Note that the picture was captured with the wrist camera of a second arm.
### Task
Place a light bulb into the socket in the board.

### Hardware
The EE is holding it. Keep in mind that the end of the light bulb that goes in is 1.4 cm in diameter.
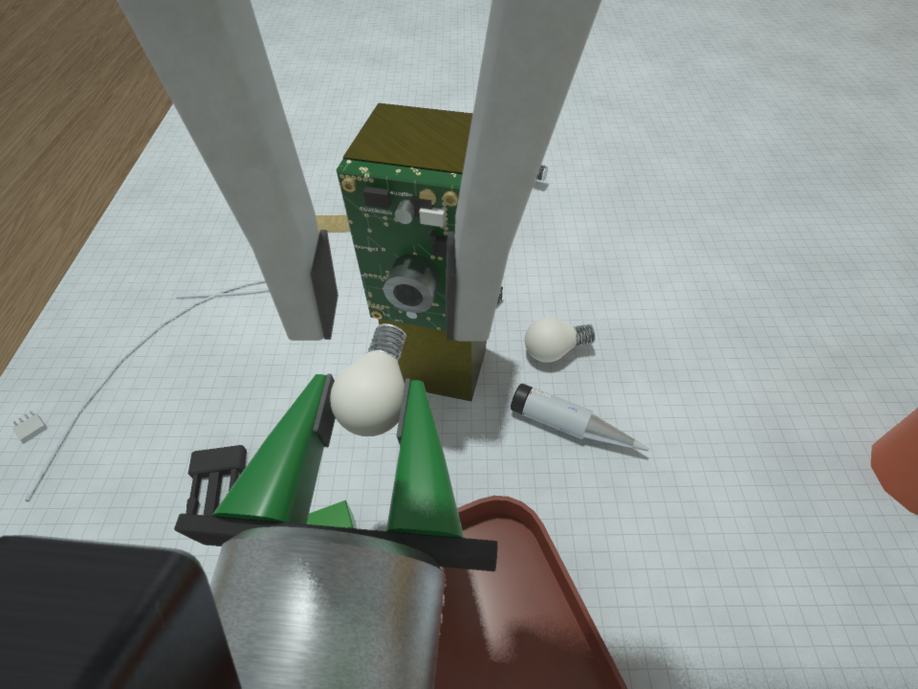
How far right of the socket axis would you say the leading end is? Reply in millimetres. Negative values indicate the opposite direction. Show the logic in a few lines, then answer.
Leading end at (391, 331), socket at (408, 295)
Gap along the axis ≈ 24.0 mm
Pushed straight in, it lands at (407, 292)
Its miss has a component of 1.3 px left
Scale that way ≈ 2.19 px/mm
Offset = 1.3 / 2.19 = 0.6 mm
So: -0.6
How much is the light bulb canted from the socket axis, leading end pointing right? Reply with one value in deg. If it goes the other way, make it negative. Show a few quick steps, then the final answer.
Leading end at (391, 331)
30 mm back along its center line: (370, 393)
If it were straight, that would be at (367, 388)
The difference has a component of 4.9 px right
At about 2.5 px/mm, that's 4.9 / 2.5 = 2.0 mm
Its back end leans asin(2.0 / 30) = 4° that way, so its leading end points left
So: -4
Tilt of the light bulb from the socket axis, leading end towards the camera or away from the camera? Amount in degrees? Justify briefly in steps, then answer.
Leading end at (391, 331)
30 mm back along its center line: (370, 393)
If it were straight, that would be at (367, 388)
The difference has a component of 4.6 px away from the camera
At about 1.19 px/mm, that's 4.6 / 1.19 = 3.9 mm
Its back end leans asin(3.9 / 30) = 7° that way, so its leading end points towards the camera
So: Towards, 7 degrees
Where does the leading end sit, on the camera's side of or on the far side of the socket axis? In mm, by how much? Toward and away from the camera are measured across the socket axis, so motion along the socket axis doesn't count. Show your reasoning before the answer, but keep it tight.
Leading end at (391, 331), socket at (408, 295)
Gap along the axis ≈ 24.0 mm
Pushed straight in, it lands at (407, 292)
Its miss has a component of 2.6 px towards the camera
Scale that way ≈ 1.38 px/mm
Offset = 2.6 / 1.38 = 1.9 mm
So: Camera's side, 1.9 mm
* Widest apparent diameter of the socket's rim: 31 px
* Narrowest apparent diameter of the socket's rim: 20 px
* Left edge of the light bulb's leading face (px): (376, 326)
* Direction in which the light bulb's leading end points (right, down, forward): [0.22, -0.85, 0.47]
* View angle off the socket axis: 51 degrees
